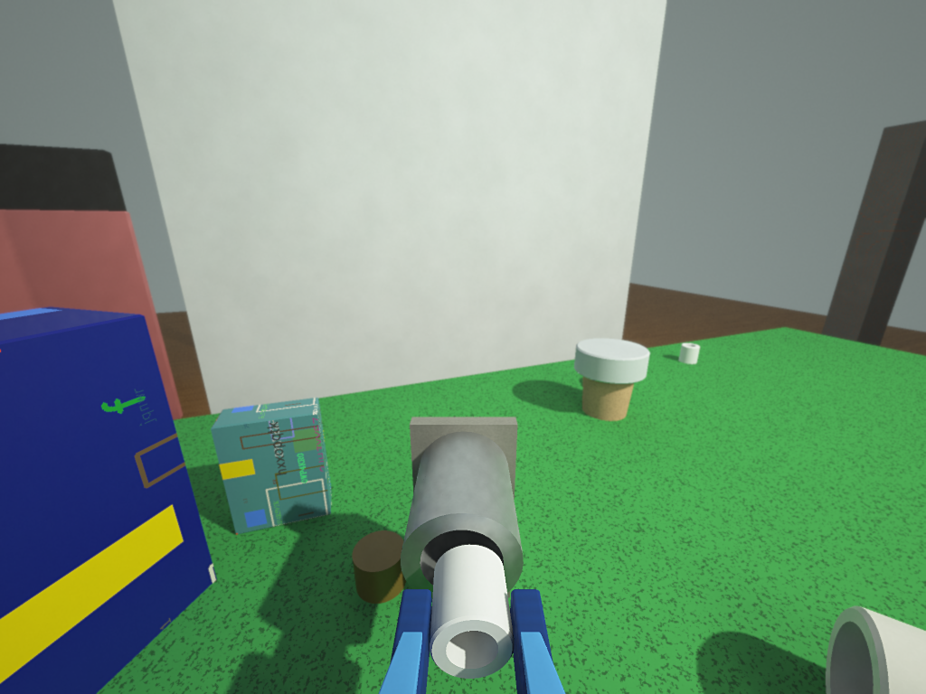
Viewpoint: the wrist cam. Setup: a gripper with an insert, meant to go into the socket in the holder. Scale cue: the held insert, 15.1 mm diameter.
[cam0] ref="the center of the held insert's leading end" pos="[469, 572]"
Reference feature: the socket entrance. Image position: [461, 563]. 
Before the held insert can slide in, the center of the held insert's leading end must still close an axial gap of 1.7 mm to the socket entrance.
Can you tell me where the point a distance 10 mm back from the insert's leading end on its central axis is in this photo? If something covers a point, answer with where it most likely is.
[470, 617]
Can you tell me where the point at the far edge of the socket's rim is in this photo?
[461, 594]
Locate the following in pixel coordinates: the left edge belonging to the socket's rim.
[420, 562]
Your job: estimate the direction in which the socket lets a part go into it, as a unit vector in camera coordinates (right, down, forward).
[0.00, -0.31, 0.95]
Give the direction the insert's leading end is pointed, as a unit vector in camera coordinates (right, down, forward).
[-0.04, -0.29, 0.96]
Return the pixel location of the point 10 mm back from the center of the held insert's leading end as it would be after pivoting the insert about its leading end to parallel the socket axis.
[469, 618]
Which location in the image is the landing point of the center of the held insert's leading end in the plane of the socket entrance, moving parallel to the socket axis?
[469, 566]
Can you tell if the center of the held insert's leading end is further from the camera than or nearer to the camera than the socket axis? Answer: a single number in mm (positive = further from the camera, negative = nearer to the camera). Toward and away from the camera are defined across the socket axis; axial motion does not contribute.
0.8
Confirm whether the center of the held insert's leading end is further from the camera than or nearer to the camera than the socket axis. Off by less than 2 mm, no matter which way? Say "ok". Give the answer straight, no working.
ok
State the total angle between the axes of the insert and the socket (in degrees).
2
